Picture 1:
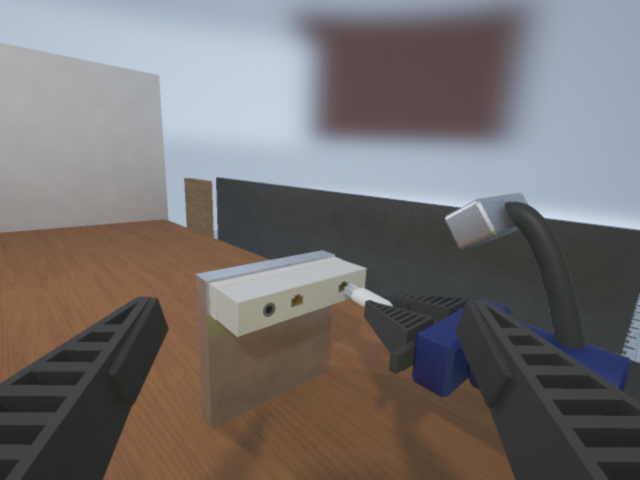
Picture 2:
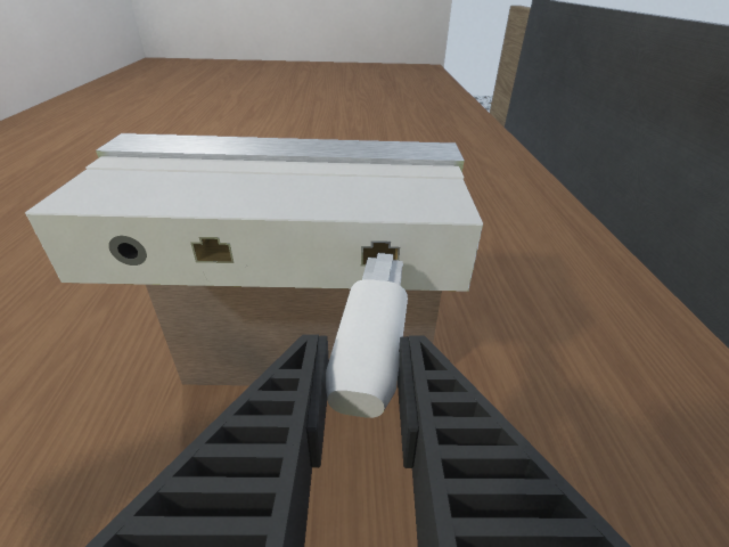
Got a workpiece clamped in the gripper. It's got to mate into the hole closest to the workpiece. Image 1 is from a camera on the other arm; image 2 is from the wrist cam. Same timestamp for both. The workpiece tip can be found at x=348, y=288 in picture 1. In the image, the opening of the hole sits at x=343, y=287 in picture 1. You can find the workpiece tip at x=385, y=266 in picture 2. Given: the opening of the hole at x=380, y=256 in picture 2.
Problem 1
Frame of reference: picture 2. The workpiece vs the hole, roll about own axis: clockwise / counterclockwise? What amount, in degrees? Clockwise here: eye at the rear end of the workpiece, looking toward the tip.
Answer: 1 degree counterclockwise
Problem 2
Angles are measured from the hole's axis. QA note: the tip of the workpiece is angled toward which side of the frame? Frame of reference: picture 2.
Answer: Right
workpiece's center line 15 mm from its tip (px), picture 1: x=358, y=294
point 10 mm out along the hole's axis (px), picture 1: x=350, y=290
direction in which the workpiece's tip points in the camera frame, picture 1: [-0.54, -0.24, 0.81]
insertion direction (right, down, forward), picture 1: [-0.66, -0.21, 0.72]
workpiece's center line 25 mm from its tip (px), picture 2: x=374, y=317
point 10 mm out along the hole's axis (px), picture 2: x=380, y=273
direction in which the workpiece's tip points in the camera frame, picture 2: [0.16, -0.59, 0.79]
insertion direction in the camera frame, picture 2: [0.00, -0.59, 0.81]
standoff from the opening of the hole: 6 mm
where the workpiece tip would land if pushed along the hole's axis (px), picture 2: x=384, y=256
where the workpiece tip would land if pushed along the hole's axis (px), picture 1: x=344, y=287
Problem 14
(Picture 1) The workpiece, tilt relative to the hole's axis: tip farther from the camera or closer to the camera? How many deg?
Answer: 8 degrees farther
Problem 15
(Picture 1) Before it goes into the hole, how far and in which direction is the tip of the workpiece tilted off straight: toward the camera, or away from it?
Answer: 8° away from the camera
